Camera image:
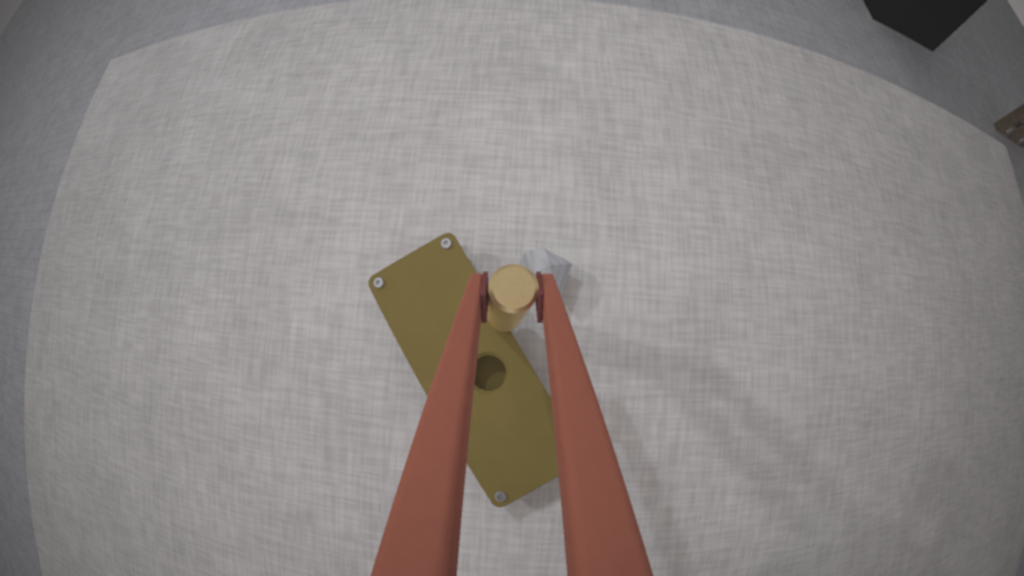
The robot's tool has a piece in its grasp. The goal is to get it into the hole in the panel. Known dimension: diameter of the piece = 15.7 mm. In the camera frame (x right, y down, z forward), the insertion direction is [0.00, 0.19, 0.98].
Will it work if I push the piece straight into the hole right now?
Not yet. Swing the piece's back end 4° left, pivoting on its tip. Move the piece 7 mm left and 27 mm down in the image. Then slide it straight in.
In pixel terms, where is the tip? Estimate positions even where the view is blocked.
(504, 315)
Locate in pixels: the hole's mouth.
(488, 373)
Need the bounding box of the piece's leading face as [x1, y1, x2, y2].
[490, 301, 518, 329]
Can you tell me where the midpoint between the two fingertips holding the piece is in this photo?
(511, 285)
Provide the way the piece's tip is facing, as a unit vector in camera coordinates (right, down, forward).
[-0.06, 0.19, 0.98]
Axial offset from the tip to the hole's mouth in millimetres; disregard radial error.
Unclear when looking along the axis: about 0 to 3 mm. A look from the side would help.
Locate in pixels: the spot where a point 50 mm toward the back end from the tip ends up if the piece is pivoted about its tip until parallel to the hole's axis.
(501, 295)
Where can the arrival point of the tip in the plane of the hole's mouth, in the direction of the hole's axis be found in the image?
(504, 315)
